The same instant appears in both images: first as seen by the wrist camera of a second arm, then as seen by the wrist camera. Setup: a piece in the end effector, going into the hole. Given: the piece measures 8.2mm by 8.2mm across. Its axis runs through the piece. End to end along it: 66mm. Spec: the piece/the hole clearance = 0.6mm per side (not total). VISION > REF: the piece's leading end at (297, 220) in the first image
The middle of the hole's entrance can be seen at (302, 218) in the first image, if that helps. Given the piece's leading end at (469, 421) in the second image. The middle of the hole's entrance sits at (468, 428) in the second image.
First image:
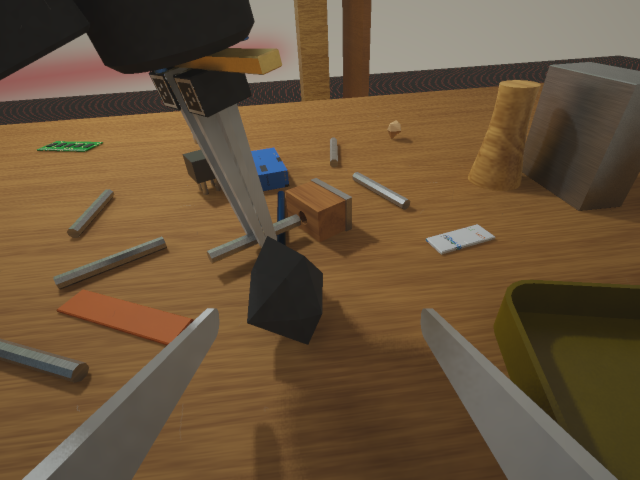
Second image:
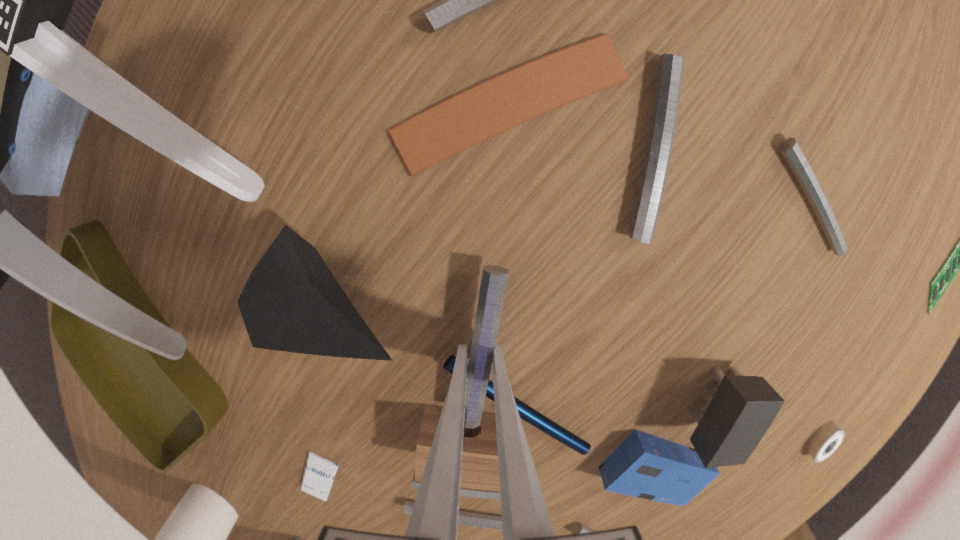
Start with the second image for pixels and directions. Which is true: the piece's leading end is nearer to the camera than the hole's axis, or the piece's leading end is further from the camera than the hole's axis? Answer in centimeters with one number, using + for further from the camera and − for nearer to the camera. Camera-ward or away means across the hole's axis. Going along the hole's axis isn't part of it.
0.00
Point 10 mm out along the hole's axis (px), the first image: (291, 222)
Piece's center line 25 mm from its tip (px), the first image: (267, 233)
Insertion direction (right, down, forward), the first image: [0.80, -0.38, 0.46]
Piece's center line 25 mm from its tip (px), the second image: (478, 372)
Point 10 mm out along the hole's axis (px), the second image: (471, 411)
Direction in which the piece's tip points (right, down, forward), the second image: [-0.14, 0.93, 0.34]
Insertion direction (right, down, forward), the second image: [-0.14, 0.93, 0.34]
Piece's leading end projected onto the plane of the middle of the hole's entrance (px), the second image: (468, 428)
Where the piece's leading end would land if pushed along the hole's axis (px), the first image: (302, 218)
